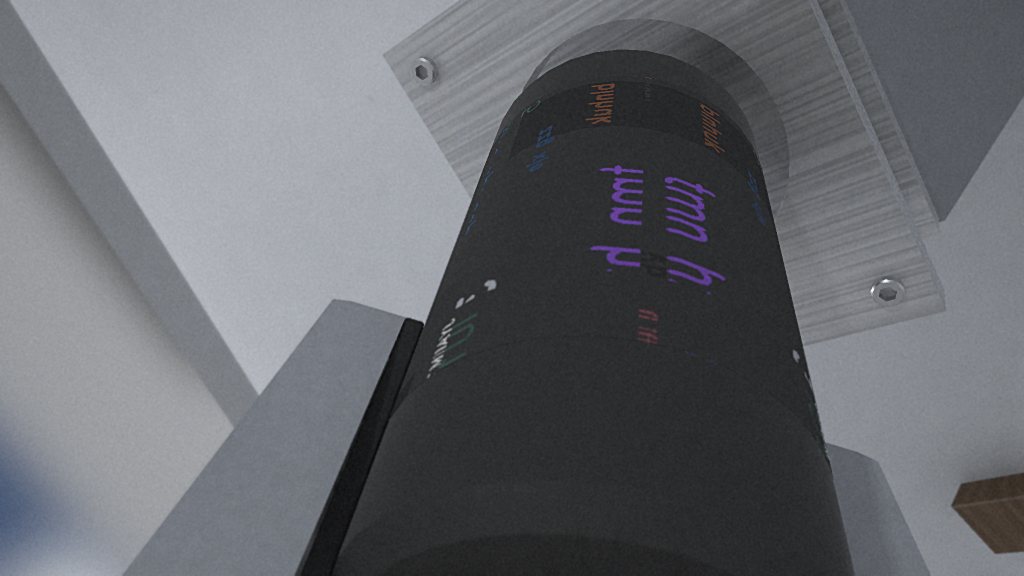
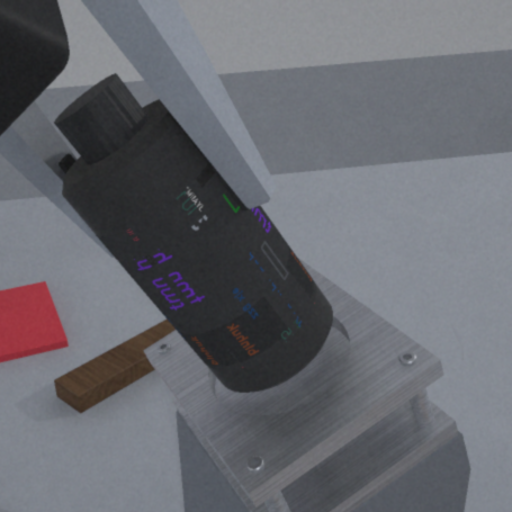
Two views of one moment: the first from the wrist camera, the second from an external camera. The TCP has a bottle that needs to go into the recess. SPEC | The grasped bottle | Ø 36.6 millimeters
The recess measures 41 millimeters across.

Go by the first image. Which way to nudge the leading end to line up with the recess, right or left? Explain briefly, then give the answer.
Leading end at [621, 172], recess at [640, 165]
Gap along the axis ≈ 4.5 mm
Pushed straight in, it lands at [630, 160]
Its miss has a component of 10.4 px left
Scale that way ≈ 6.79 px/mm
Offset = 10.4 / 6.79 = 1.5 mm
Answer: Right

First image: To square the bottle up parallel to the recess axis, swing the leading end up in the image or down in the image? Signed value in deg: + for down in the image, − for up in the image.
5

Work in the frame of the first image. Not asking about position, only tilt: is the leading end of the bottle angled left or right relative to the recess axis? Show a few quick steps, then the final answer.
Leading end at [621, 172]
50 mm back along its center line: [600, 442]
If it were straight, that would be at [460, 383]
The difference has a component of 139.1 px right
At about 10.78 px/mm, that's 139.1 / 10.78 = 12.9 mm
Its tail end leans asin(12.9 / 50) = 15° that way, so its leading end points left
Answer: Left

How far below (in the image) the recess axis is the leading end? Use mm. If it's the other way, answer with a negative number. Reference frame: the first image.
-0.4
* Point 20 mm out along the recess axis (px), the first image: [596, 224]
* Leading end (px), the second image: [277, 345]
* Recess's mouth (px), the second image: [277, 357]
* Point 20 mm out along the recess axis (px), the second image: [254, 304]
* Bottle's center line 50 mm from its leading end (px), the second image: [170, 207]
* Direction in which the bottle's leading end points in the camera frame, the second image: [0.57, 0.72, 0.39]
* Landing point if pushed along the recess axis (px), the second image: [282, 357]

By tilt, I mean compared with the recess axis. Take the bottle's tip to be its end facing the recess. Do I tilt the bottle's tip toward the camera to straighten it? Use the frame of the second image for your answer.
No.

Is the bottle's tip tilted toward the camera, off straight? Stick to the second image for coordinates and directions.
Yes.
